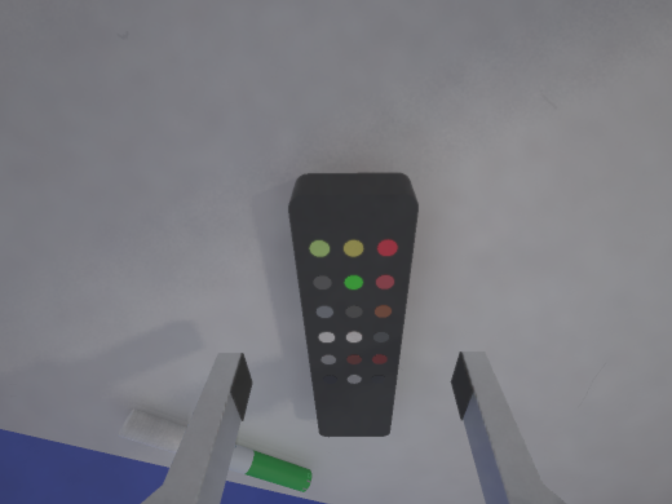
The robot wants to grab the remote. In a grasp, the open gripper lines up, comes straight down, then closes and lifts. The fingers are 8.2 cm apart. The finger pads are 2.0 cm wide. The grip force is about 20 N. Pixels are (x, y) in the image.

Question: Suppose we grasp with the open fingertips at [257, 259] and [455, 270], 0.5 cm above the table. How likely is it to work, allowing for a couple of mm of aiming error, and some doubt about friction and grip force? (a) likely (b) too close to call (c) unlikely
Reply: a
